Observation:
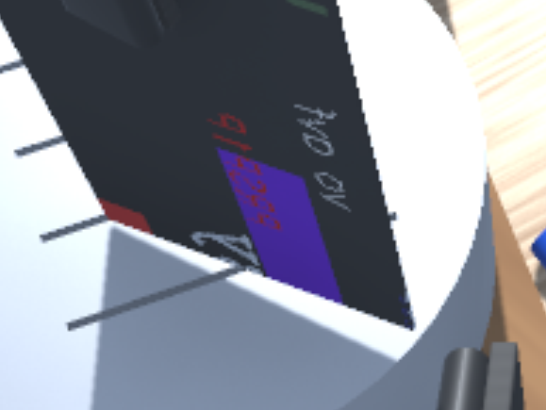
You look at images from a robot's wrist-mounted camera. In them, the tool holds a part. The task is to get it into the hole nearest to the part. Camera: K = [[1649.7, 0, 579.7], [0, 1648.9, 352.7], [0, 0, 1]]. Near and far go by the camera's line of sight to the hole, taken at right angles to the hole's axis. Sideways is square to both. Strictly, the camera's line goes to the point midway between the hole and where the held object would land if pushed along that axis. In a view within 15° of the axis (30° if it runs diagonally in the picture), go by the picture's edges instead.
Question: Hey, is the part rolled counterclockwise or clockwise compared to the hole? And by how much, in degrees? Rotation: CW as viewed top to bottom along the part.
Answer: Clockwise, 44°
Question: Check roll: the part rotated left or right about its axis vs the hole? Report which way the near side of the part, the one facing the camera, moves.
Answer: Left
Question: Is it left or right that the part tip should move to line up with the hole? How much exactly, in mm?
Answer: Left, 3 mm
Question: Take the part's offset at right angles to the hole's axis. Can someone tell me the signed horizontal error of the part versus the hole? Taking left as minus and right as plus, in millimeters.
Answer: +3 mm
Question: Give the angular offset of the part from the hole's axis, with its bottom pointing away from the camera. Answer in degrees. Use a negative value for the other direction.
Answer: -5
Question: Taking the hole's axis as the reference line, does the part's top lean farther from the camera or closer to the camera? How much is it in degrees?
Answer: Farther, 5°
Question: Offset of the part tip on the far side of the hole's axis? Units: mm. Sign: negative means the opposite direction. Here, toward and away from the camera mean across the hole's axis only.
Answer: -3
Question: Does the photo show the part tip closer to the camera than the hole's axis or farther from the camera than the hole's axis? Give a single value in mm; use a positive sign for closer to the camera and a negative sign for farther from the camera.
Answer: +3
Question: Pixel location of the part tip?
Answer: [259, 272]
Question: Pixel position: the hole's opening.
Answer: [234, 270]
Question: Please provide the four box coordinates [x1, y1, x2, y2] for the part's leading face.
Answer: [115, 218, 408, 329]
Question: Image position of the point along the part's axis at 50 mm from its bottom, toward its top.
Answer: [184, 87]
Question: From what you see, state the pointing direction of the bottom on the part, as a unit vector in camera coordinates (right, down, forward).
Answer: [0.02, 0.44, 0.90]
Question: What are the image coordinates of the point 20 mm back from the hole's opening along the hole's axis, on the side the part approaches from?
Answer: [209, 215]
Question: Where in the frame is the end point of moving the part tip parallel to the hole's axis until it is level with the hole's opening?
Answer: [262, 279]
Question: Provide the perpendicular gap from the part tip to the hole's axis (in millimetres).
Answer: 5 mm
